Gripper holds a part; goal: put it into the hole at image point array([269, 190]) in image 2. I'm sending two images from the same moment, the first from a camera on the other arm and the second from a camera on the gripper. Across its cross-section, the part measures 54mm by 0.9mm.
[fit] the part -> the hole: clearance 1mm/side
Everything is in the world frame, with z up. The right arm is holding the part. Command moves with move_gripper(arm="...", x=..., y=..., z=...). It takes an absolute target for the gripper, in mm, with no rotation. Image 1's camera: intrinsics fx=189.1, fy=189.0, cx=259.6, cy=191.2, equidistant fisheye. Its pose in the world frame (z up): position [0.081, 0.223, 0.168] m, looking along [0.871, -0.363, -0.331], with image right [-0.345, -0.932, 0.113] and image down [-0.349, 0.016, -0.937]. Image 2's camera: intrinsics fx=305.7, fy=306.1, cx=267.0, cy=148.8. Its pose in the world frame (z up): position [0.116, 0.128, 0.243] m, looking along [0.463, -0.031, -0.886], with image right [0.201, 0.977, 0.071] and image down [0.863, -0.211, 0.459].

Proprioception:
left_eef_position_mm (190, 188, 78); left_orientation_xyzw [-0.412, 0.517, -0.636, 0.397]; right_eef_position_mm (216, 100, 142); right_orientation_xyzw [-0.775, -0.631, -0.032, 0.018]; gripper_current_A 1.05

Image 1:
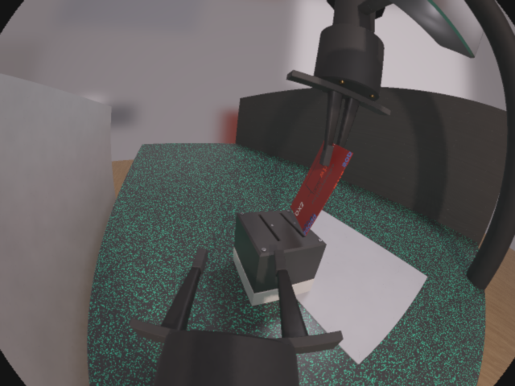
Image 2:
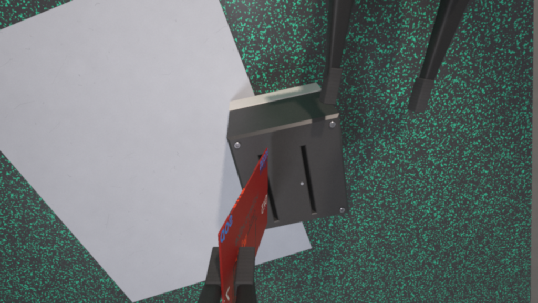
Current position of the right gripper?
(216, 100, 142)
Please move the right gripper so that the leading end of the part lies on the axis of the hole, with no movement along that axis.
move_gripper(arm="right", x=226, y=100, z=142)
